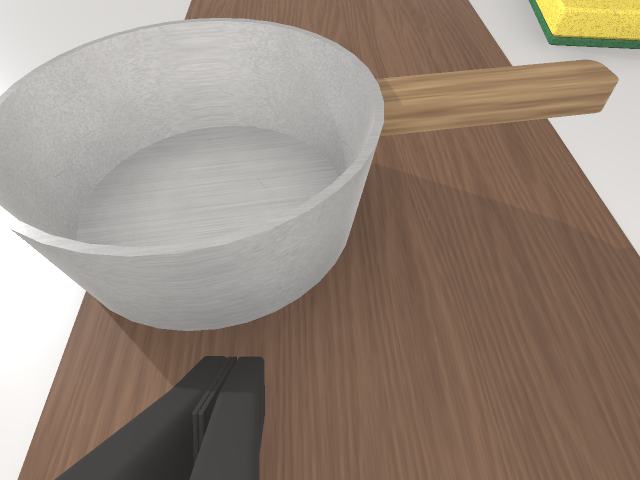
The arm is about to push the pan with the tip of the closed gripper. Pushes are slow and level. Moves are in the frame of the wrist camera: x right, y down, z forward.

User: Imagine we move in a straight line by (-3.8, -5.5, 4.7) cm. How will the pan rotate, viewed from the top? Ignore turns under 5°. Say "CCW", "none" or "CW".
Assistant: CW
